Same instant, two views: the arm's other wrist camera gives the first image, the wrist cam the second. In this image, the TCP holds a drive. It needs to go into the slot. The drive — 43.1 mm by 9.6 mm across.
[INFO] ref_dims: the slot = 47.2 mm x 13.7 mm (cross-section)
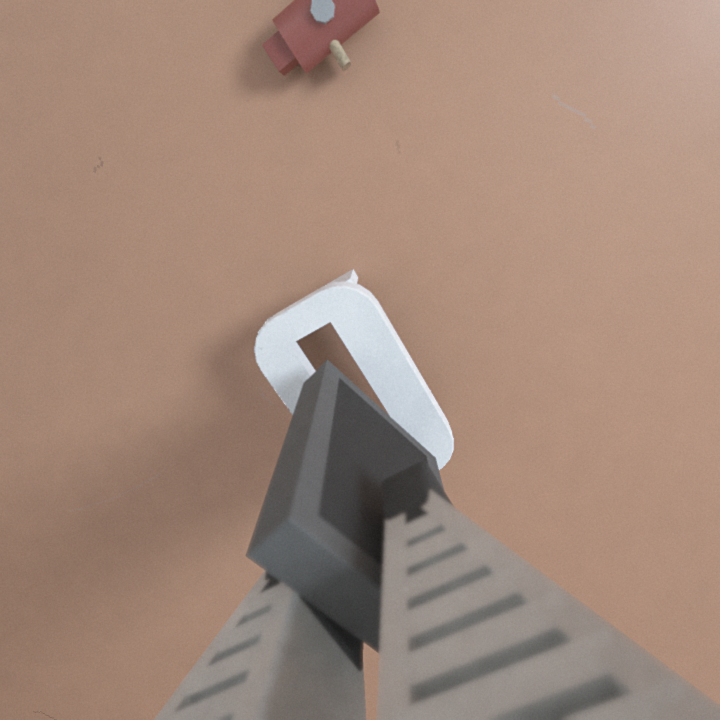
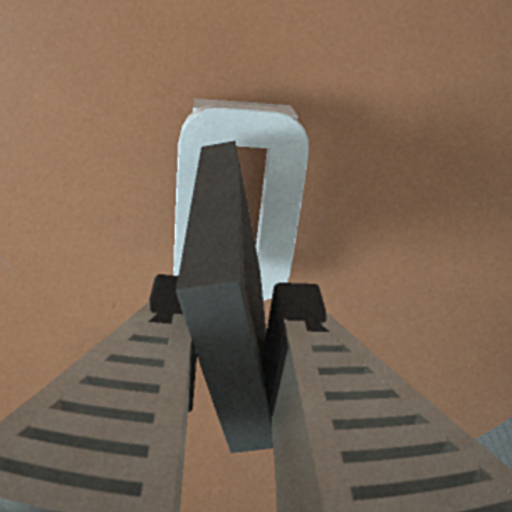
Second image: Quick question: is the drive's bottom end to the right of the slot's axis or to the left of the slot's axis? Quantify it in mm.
Left, 2.1 mm
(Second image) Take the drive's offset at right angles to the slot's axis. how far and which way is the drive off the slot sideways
2.1 mm left
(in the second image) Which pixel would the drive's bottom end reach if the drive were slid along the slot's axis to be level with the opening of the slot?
(231, 202)
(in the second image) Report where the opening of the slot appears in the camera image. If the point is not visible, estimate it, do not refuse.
(240, 219)
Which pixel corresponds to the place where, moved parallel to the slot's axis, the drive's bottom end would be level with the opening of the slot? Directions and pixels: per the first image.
(371, 409)
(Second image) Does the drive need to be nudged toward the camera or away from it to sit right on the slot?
Away from it
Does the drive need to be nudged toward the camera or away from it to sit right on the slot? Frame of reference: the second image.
Away from it
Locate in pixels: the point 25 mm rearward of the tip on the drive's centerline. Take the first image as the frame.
(372, 469)
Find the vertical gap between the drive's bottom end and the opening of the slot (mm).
6.9 mm
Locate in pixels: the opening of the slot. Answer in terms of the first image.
(353, 399)
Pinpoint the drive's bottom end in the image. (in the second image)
(232, 211)
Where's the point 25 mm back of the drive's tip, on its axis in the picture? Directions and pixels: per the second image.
(233, 257)
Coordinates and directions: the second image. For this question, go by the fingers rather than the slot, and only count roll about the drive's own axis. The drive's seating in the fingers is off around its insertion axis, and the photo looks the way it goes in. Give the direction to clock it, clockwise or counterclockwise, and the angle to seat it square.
clockwise, 15°
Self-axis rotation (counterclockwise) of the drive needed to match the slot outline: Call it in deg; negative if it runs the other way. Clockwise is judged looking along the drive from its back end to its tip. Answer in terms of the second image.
-15
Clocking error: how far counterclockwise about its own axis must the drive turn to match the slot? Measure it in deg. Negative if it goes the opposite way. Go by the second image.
-15
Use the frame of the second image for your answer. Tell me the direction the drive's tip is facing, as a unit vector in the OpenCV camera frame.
[0.00, -0.34, 0.94]
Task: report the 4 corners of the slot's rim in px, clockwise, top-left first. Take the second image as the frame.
(224, 145), (270, 148), (254, 282), (213, 280)
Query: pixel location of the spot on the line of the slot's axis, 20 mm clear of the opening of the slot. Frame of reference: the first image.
(348, 434)
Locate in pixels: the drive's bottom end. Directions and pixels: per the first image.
(371, 420)
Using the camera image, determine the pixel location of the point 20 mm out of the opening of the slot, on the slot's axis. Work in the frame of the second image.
(245, 251)
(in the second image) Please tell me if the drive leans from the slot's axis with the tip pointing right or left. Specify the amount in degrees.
Right, 2°
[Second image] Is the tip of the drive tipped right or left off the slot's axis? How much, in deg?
Right, 2°
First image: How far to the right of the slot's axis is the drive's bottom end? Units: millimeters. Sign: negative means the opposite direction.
5.8
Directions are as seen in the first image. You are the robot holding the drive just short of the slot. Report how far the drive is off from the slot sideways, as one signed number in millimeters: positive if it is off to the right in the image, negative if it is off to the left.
+5.8 mm
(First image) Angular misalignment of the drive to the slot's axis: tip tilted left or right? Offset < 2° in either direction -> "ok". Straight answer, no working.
ok
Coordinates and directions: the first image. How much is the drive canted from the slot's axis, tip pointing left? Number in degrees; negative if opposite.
1
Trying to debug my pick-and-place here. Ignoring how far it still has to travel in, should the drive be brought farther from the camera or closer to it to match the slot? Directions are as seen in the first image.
Closer
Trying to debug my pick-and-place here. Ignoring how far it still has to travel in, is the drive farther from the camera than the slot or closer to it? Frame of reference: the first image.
Farther
